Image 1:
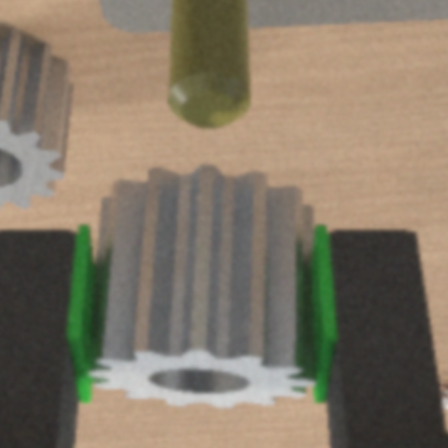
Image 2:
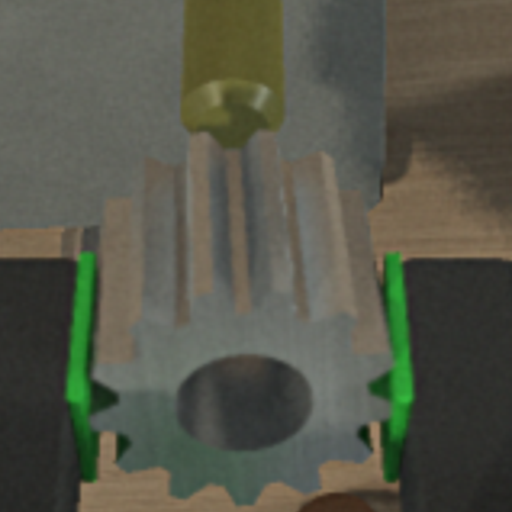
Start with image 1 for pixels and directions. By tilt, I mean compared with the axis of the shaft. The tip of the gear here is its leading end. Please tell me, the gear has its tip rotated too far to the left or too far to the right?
Too far to the right.
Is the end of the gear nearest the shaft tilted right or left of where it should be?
right
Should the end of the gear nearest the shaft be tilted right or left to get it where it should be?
left
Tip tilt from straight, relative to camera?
13.6° toward the camera.
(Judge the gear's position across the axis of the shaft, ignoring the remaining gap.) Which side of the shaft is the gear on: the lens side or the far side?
the far side
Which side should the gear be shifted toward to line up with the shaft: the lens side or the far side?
the lens side
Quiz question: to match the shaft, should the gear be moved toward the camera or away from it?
Toward it
